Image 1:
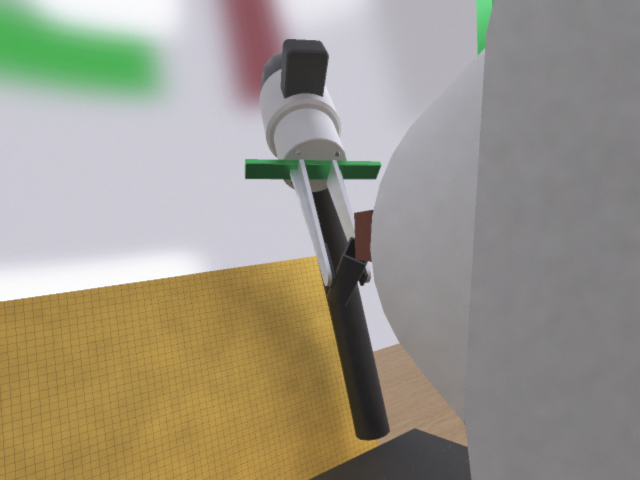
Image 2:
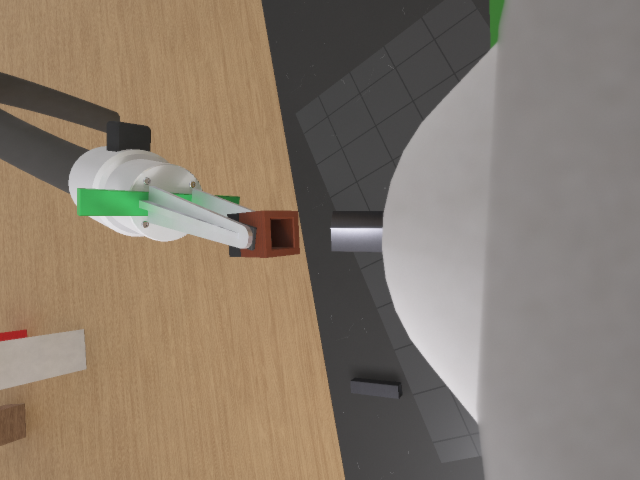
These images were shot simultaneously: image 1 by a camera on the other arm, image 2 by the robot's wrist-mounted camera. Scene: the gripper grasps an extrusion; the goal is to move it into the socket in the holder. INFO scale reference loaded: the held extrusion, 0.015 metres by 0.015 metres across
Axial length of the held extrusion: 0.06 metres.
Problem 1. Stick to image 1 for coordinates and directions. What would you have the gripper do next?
Tilt the extrusion's back end 34 deg toward the top of the picture and 8 deg toward the viewer, pivoting on its tip. Roll it 32 deg clockwise, as seen from its back end. Move the extrusion 9.0 mm toward the top of the picture and 0.8 mm toward the viewer. Then push it straight in.
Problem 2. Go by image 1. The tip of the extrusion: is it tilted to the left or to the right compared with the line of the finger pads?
Left
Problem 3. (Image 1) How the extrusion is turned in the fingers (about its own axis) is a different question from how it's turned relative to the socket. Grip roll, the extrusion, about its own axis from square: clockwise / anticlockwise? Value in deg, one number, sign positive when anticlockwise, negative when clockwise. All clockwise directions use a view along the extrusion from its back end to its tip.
+33
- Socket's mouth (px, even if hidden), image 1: [376, 235]
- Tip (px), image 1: [358, 250]
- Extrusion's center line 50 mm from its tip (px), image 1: [341, 288]
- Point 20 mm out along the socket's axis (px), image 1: [361, 235]
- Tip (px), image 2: [332, 231]
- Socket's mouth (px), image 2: [283, 233]
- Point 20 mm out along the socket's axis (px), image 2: [311, 232]
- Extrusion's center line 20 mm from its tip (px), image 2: [373, 231]
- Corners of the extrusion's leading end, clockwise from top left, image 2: [332, 210], [333, 235], [331, 252], [330, 226]
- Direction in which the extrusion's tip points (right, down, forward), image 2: [-0.99, -0.02, 0.11]
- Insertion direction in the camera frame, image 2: [-0.75, 0.01, 0.66]
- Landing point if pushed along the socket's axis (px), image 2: [295, 232]
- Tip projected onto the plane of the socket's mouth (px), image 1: [376, 252]
